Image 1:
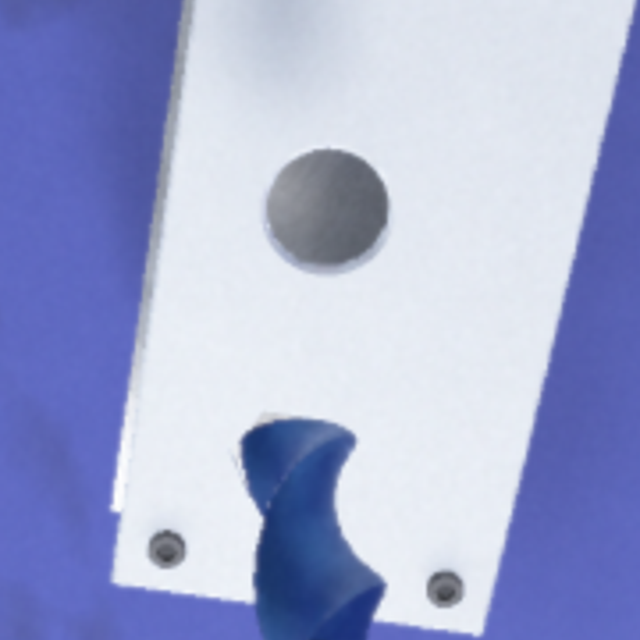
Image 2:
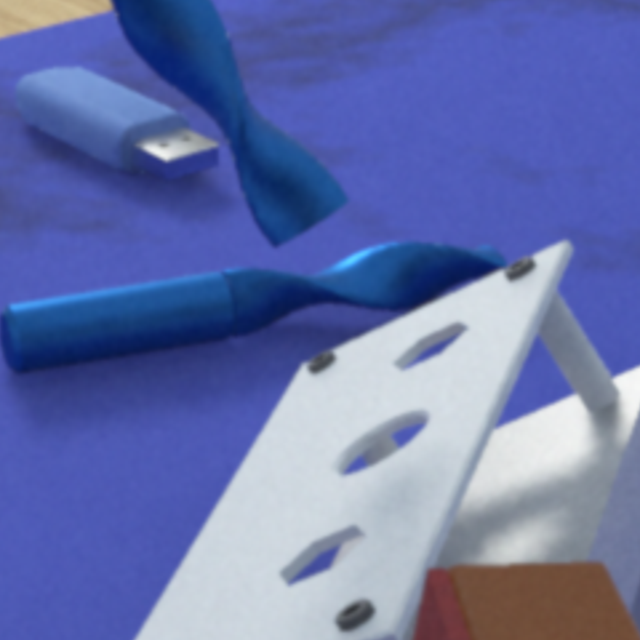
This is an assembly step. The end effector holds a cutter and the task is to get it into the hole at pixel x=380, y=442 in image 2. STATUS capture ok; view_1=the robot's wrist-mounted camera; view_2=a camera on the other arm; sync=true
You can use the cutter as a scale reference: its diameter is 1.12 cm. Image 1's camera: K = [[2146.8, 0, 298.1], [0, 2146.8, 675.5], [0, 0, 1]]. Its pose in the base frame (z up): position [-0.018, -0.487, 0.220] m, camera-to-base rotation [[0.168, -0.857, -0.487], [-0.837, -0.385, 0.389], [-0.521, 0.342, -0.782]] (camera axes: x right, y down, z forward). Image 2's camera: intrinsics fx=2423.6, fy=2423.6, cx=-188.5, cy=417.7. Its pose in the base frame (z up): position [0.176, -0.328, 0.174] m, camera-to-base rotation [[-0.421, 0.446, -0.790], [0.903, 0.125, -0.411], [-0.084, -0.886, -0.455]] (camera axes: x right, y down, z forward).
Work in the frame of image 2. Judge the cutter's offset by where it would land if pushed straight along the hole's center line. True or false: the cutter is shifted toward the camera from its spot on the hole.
False
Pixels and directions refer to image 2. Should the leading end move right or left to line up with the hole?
Left
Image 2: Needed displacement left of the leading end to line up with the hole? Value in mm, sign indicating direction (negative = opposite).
7.3
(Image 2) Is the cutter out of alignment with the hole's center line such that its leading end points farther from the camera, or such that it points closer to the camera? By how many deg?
Closer, 2°
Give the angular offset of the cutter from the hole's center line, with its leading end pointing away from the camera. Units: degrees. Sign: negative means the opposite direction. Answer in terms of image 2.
-2
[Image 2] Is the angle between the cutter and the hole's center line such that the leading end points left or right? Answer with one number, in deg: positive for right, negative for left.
2
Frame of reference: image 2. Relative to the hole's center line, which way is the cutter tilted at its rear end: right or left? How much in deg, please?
Left, 2°
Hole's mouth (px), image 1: [328, 211]
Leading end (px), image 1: [298, 442]
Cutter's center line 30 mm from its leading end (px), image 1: [321, 598]
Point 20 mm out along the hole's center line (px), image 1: [335, 277]
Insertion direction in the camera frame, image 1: [-0.02, -0.50, 0.87]
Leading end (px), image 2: [311, 224]
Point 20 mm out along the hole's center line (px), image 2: [292, 307]
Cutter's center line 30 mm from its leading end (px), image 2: [172, 26]
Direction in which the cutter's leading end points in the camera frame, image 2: [0.59, 0.80, 0.11]
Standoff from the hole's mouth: 24.5 mm
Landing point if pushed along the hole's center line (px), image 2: [415, 385]
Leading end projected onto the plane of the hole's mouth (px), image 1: [293, 347]
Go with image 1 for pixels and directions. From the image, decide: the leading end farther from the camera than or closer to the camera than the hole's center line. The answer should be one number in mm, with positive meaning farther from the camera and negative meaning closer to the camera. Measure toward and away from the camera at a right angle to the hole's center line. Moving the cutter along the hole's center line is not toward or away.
14.4
